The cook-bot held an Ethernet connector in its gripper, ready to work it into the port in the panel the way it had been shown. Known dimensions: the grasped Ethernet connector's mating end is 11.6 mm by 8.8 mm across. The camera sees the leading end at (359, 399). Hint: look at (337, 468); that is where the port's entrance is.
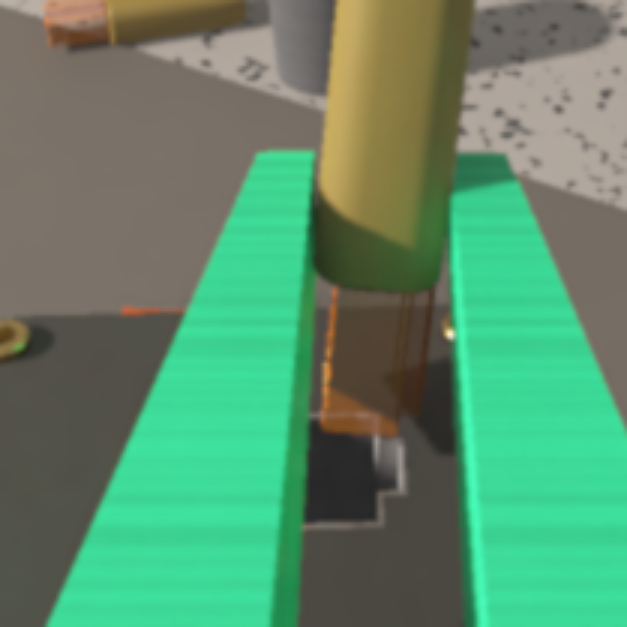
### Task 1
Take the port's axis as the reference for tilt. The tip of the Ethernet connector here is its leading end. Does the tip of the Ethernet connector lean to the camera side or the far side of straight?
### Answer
It leans to the camera side, by 14°.

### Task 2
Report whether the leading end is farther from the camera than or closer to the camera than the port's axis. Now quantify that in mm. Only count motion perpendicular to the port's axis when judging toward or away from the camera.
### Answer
4.6 mm farther

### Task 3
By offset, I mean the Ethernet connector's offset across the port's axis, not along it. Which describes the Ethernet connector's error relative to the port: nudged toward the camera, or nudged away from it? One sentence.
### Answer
It's nudged away from the camera.

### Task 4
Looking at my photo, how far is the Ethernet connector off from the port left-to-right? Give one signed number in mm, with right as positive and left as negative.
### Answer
+2.2 mm

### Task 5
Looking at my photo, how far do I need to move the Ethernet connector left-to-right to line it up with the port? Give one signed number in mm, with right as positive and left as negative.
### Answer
-2.2 mm

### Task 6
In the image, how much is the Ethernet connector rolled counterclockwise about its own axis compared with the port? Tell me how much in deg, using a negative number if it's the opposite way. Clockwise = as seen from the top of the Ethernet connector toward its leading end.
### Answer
-2

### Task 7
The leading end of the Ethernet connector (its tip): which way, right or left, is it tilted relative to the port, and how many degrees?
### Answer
Left, 7°
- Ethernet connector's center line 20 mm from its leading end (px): (381, 202)
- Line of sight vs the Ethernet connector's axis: 58 deg
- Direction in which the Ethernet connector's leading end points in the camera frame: [-0.10, 0.96, 0.28]
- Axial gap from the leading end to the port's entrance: 3.9 mm
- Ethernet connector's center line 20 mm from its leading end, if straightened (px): (357, 233)
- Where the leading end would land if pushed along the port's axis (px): (360, 428)
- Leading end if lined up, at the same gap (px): (336, 438)
